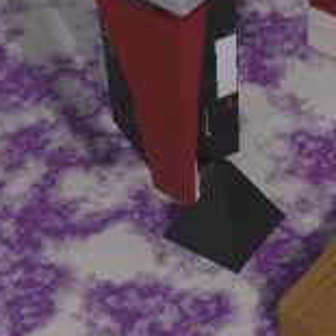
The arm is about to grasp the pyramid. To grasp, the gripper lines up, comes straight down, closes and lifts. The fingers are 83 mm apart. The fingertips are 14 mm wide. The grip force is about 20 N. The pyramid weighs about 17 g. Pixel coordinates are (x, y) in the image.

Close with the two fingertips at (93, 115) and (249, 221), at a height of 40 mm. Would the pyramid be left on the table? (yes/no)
yes
